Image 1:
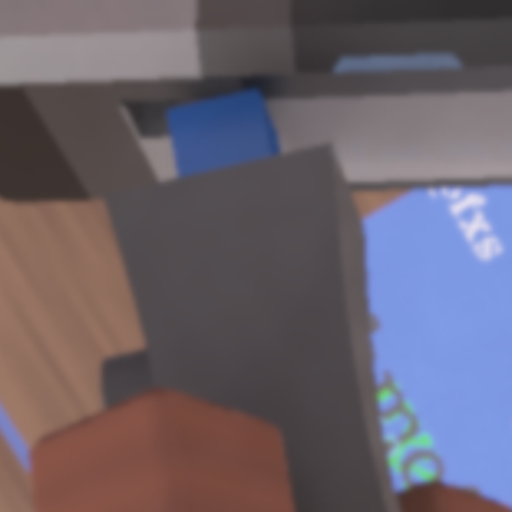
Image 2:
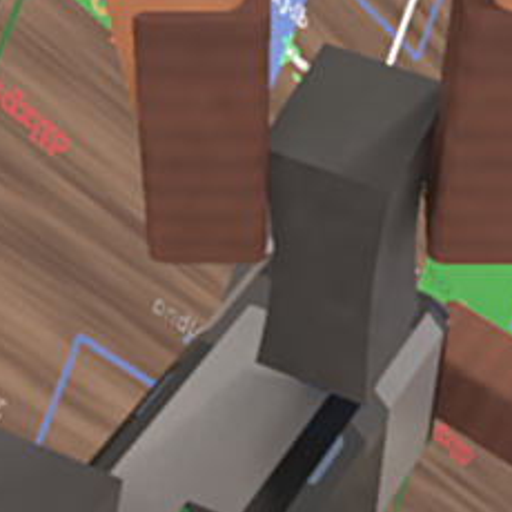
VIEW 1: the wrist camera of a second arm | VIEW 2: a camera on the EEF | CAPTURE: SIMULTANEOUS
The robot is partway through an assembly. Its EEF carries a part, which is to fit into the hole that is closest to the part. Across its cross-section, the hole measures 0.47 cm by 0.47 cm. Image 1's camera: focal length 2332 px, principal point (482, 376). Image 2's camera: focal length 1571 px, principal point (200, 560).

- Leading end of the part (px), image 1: (222, 119)
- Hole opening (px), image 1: (179, 118)
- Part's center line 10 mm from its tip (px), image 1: (255, 308)
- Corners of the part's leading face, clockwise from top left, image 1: (166, 108), (258, 87), (277, 129), (187, 150)
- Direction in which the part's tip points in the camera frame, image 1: [-0.19, -0.91, 0.36]
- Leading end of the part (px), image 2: (334, 371)
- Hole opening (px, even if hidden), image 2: (331, 355)
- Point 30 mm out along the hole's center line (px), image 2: (357, 37)
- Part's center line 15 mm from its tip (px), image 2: (344, 254)
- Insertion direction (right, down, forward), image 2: [0.00, 0.65, 0.76]
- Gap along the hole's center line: 0.7 mm
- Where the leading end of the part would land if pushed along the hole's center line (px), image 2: (333, 378)
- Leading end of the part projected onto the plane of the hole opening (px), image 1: (222, 105)

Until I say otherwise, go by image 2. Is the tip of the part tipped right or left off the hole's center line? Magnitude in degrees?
0 degrees

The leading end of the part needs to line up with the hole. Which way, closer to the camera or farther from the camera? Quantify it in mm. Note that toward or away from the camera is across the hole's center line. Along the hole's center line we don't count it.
2.7 mm farther

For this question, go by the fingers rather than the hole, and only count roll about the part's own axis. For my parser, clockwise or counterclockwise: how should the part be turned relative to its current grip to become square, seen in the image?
counterclockwise

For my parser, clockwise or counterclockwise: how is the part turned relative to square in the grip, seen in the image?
clockwise

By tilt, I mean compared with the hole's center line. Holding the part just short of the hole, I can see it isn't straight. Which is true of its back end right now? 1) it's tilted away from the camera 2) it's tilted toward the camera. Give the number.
2

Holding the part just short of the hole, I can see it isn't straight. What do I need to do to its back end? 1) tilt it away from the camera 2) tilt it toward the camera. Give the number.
1

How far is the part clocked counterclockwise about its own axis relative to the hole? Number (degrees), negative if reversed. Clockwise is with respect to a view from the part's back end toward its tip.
3
